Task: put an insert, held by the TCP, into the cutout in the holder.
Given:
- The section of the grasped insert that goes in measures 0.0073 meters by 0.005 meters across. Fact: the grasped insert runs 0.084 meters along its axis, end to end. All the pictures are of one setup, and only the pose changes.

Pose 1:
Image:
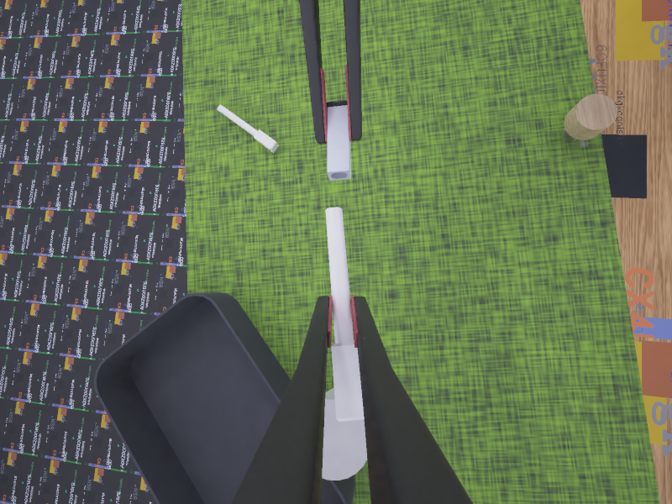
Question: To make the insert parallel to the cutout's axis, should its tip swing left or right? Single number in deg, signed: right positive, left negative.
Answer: 4

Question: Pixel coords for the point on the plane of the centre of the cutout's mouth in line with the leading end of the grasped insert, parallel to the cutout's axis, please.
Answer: (333, 174)

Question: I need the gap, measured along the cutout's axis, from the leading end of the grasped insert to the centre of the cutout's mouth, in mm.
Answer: 17.5 mm

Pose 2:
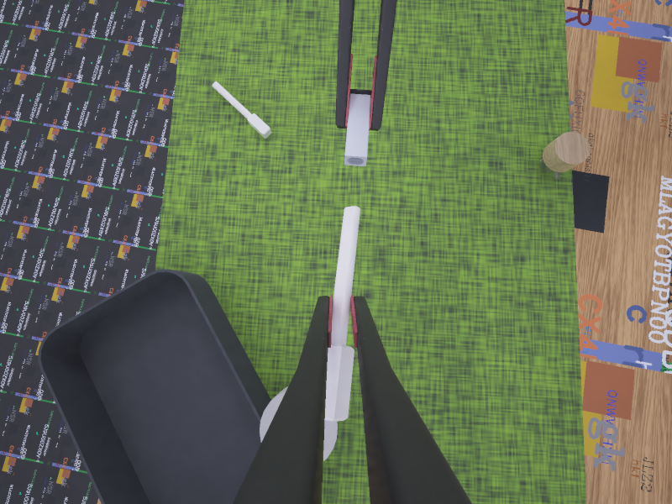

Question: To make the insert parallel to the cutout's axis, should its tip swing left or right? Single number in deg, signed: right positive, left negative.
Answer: -2

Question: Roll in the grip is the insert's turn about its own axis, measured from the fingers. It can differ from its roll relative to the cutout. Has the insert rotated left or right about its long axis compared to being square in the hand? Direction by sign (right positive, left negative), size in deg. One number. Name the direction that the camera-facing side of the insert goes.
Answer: -29

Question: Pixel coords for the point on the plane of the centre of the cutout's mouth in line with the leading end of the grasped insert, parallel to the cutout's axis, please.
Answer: (356, 158)

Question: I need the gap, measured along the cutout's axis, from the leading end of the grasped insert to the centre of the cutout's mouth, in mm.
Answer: 25.6 mm

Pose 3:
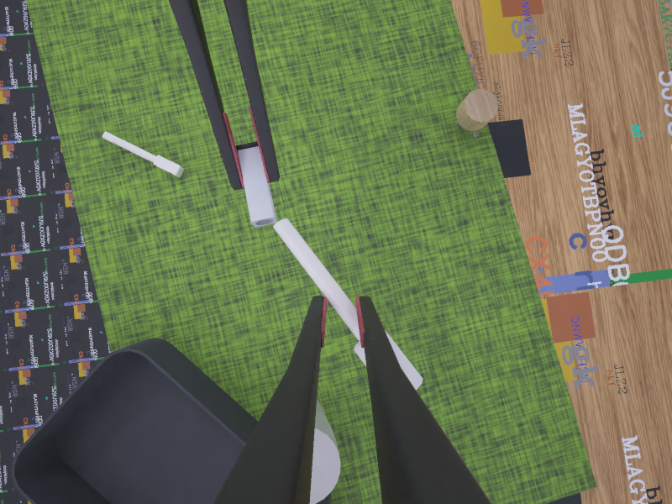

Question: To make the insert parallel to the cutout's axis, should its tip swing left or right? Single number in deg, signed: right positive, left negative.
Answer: 24

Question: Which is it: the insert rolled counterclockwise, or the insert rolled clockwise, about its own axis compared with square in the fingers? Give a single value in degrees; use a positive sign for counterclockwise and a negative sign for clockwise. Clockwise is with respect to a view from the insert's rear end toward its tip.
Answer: -31

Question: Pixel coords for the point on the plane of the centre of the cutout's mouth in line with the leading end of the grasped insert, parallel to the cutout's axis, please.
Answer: (278, 212)

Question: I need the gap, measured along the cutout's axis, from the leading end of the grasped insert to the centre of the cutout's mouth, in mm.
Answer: 4.6 mm

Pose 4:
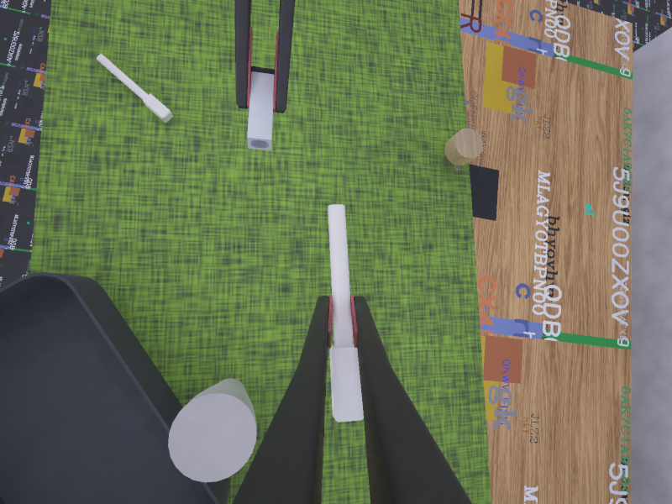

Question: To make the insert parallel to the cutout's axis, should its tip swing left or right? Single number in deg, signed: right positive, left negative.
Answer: 2

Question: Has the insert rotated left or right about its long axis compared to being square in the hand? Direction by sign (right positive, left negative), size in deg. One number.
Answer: 6

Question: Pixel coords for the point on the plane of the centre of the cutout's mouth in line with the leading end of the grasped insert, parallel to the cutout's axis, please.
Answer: (335, 152)

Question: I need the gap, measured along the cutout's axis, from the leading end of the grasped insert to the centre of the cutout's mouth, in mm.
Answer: 26.9 mm

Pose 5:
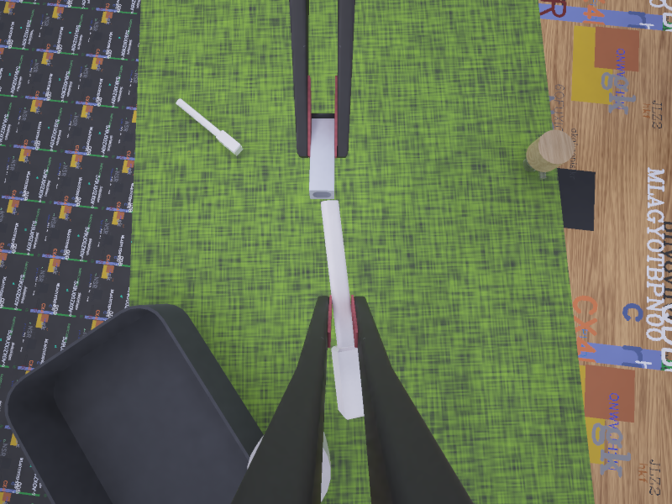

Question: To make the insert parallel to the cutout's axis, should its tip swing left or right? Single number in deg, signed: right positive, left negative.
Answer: 8

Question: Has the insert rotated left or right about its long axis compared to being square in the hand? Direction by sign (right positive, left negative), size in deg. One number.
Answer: 15

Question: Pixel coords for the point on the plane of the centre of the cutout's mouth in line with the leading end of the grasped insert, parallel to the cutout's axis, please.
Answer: (329, 193)

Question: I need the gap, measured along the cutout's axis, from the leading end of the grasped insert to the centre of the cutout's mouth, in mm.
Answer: 4.0 mm

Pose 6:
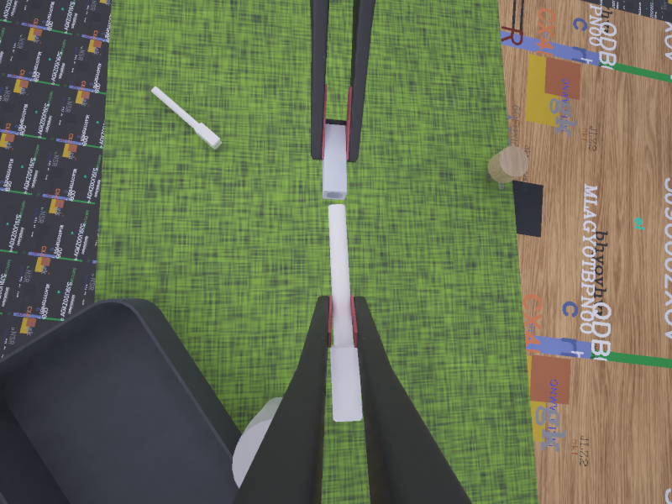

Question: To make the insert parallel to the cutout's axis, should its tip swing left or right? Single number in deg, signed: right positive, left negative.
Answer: 2

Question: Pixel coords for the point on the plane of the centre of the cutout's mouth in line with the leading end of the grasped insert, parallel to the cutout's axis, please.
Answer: (336, 190)

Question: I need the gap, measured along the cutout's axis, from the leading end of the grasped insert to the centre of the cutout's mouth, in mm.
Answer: 7.8 mm

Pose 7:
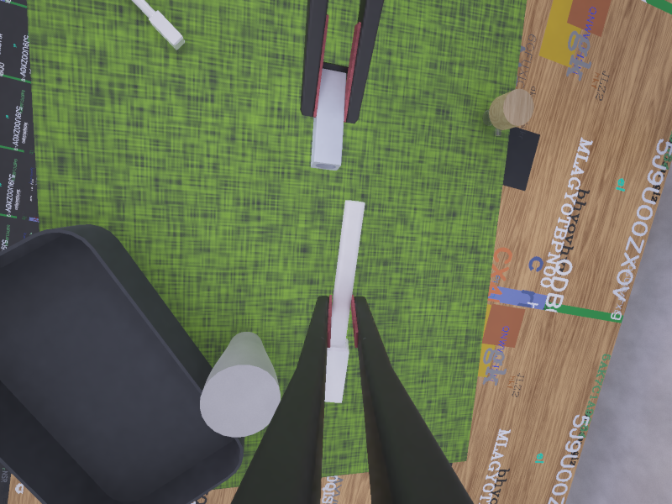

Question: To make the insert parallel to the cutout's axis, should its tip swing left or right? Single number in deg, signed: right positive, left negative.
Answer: -4

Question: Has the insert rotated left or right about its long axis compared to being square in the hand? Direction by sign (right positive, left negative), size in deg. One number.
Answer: 1

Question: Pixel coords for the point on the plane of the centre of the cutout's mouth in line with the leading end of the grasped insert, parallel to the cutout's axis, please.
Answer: (357, 165)

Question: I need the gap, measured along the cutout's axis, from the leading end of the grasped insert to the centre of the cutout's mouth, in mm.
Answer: 13.4 mm

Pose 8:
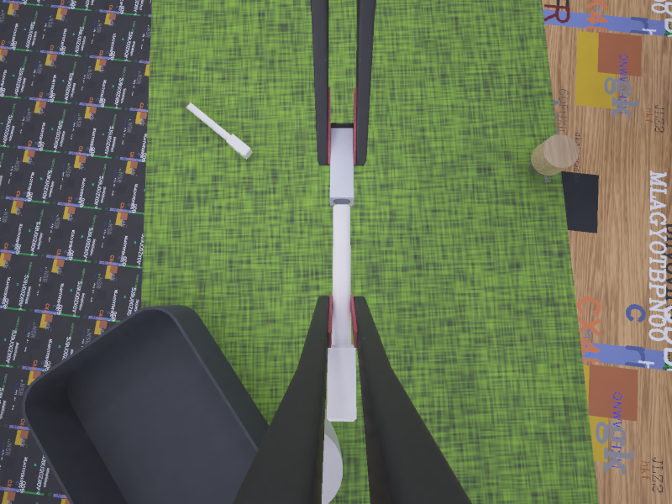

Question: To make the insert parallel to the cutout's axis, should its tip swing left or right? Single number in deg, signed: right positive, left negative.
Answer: 0

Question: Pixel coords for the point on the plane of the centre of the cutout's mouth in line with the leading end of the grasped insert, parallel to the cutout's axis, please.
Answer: (341, 201)

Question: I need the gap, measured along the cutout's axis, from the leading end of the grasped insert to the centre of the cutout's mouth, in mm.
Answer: 2.6 mm
